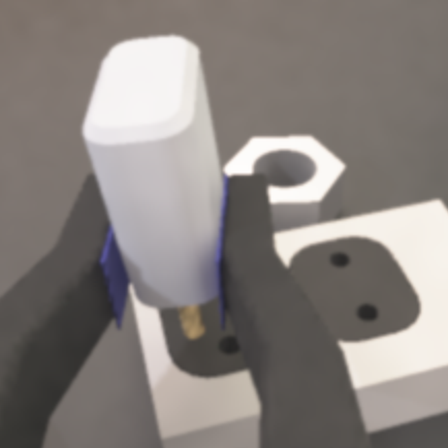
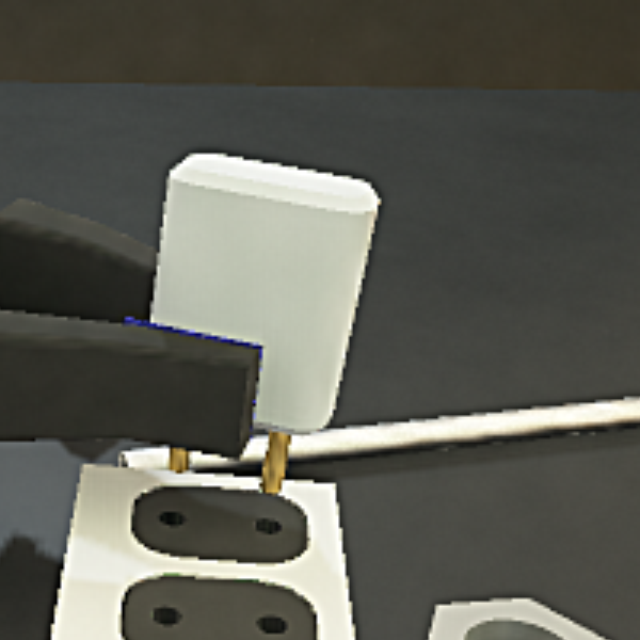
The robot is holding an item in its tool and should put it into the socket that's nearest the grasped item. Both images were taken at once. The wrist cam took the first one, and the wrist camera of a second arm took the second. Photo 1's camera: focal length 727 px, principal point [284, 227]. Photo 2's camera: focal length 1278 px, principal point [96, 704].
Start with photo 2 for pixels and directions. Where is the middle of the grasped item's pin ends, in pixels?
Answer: [223, 480]

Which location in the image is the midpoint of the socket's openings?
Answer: [220, 522]

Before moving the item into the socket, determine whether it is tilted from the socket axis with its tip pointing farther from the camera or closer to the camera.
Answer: Closer

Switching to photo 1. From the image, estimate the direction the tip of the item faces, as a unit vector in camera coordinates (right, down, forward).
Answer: [0.09, 0.76, 0.64]

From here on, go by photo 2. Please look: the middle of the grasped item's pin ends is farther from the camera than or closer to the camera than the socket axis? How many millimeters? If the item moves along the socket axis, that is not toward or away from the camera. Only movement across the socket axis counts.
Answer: 5.3 mm farther

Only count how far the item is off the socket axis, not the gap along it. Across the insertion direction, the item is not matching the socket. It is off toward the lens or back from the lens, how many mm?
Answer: Back from the lens, 5.3 mm.

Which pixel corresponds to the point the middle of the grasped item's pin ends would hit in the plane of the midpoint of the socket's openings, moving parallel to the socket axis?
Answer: [219, 508]

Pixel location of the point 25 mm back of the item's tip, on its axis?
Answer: [244, 358]

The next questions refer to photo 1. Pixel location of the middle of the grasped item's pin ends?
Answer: [196, 301]

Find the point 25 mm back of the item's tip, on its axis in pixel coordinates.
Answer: [176, 218]

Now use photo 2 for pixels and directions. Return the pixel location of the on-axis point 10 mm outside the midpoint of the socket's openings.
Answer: [225, 478]

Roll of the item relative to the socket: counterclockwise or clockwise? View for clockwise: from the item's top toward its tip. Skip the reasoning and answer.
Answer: Clockwise

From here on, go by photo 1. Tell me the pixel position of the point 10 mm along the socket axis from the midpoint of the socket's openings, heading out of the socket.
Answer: [218, 286]

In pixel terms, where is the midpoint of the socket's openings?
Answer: [220, 315]

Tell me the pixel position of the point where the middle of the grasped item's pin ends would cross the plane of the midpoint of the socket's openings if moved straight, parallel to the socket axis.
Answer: [199, 320]

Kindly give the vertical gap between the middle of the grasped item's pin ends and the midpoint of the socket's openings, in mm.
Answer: 6.5

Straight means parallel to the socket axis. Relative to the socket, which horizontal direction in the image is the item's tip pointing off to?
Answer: Right

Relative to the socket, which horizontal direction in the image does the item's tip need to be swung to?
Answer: Left

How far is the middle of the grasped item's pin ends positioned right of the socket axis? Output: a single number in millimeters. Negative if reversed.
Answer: -5.3
